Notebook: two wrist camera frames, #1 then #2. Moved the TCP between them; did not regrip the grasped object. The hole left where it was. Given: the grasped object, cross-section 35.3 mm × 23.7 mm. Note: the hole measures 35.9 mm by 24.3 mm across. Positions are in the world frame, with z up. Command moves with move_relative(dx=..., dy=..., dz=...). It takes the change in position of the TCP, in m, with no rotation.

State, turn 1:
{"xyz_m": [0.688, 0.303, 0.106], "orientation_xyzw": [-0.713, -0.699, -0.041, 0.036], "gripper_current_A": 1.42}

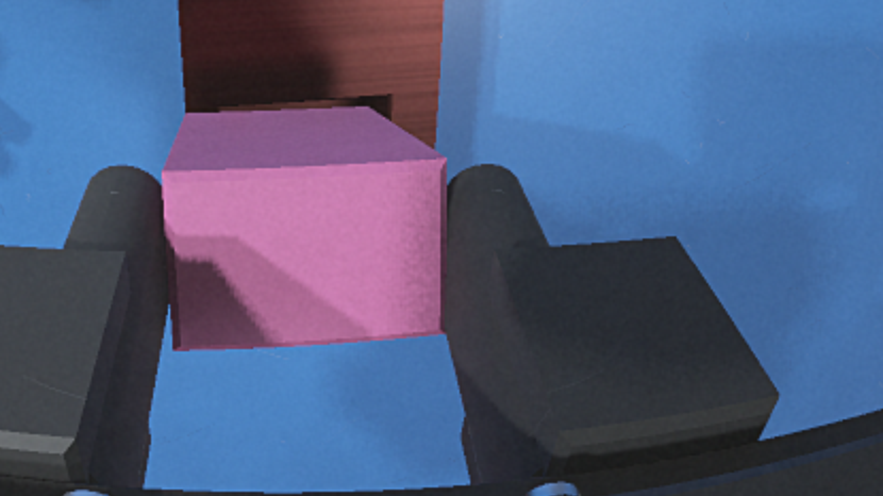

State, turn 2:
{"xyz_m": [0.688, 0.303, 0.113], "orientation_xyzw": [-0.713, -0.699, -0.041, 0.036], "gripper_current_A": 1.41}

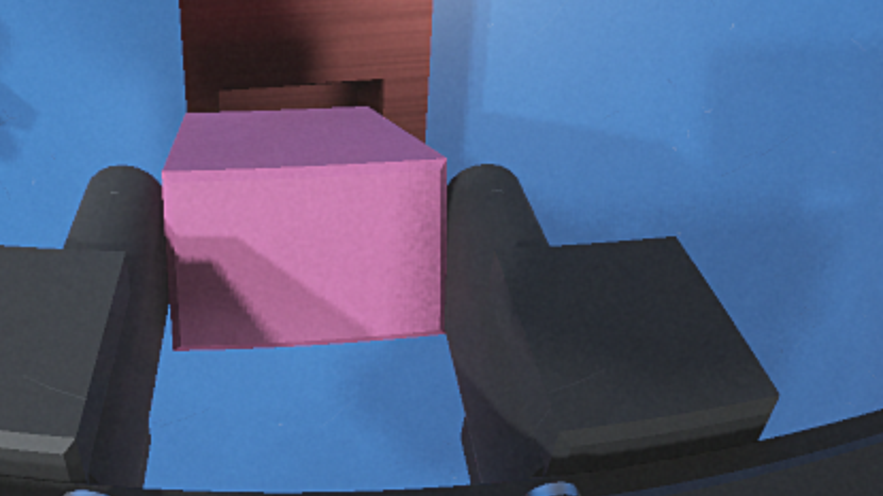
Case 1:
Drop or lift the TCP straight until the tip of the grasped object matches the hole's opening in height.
move_relative(dx=0.000, dy=0.000, dz=-0.023)
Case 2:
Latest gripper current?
1.41 A
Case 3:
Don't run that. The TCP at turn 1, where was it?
[0.688, 0.303, 0.106]
